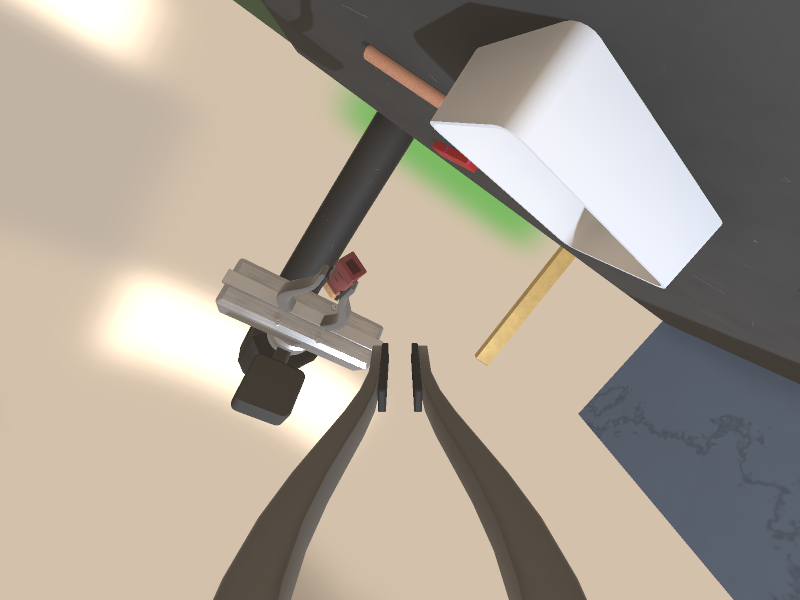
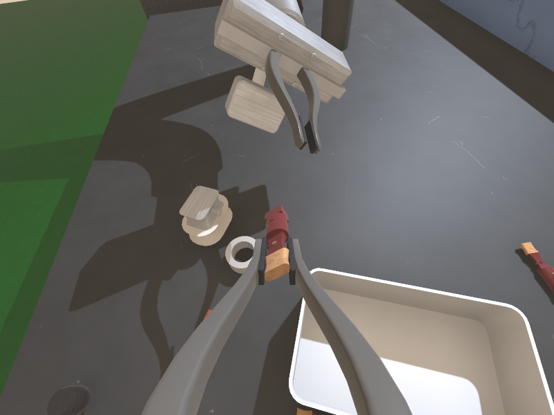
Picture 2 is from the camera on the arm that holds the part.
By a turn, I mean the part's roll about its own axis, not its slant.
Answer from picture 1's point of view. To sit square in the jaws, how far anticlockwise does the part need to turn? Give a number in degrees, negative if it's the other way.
31
